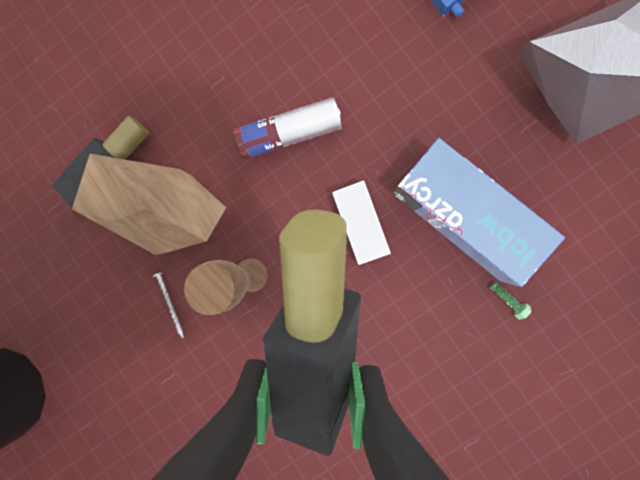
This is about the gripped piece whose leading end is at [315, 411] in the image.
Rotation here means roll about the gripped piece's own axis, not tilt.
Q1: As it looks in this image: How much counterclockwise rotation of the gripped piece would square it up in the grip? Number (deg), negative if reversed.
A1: 19
